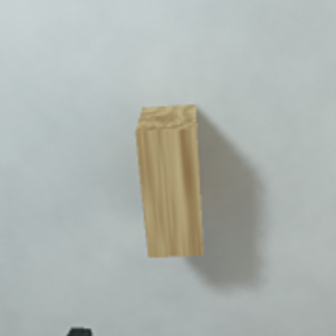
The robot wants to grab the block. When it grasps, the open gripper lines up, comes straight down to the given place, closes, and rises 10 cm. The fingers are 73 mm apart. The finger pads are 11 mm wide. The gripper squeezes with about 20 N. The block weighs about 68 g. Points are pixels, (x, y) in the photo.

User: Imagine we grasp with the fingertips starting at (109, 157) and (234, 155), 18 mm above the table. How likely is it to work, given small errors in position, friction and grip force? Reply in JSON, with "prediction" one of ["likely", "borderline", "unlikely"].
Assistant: {"prediction": "likely"}
